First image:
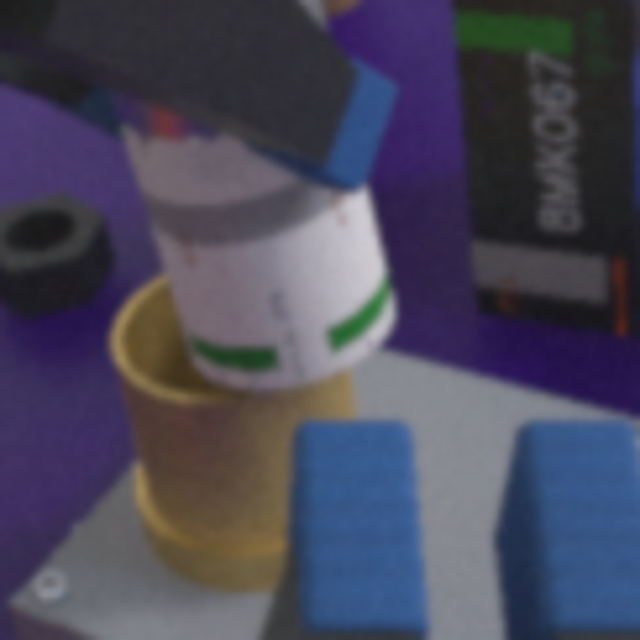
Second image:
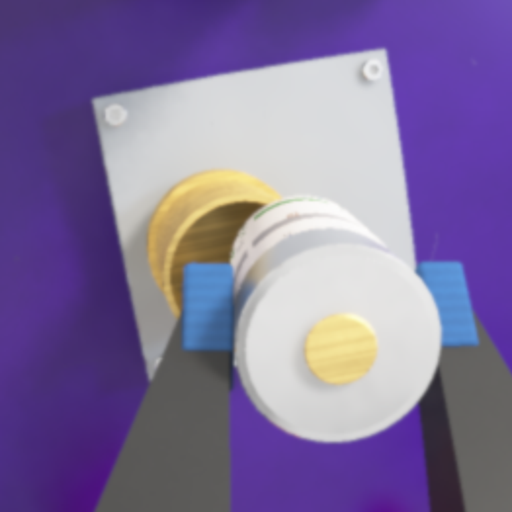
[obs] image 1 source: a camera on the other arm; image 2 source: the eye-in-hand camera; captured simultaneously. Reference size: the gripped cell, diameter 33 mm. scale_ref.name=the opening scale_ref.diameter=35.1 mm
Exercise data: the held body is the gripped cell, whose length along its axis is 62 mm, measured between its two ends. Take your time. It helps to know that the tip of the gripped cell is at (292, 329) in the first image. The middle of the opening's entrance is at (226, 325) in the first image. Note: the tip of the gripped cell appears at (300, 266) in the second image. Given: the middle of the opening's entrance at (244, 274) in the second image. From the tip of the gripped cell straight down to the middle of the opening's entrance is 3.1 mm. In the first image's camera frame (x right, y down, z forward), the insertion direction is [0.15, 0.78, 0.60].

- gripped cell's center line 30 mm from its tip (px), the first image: (247, 167)
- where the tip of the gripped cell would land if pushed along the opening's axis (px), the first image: (294, 344)
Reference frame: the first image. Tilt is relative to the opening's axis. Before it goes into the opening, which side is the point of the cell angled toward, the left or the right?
It's angled toward the right.
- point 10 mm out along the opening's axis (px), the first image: (217, 277)
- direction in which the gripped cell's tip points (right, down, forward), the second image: [0.00, -0.14, 0.99]
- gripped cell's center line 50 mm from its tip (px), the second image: (330, 328)
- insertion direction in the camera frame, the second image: [-0.14, -0.15, 0.98]
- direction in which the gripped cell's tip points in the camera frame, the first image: [0.25, 0.83, 0.51]
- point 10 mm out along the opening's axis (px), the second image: (252, 284)
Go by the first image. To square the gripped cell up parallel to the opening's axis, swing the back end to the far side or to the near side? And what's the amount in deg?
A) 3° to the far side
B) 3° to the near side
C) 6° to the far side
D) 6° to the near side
D
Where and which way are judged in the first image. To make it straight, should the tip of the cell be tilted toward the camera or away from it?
The tip should be tilted 6° away from the camera.
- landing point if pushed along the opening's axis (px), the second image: (297, 263)
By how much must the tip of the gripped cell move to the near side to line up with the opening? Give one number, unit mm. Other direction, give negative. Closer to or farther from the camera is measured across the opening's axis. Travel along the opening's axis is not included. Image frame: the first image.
-8.0
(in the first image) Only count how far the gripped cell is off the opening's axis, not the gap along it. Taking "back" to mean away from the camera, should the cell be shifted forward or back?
back
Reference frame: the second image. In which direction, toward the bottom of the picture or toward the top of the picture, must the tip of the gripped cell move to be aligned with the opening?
down
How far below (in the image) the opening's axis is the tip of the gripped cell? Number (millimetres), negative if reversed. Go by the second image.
-2.3
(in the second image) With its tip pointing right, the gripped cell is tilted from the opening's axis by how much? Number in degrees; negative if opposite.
8
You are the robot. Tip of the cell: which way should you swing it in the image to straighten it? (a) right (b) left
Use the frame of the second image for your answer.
b
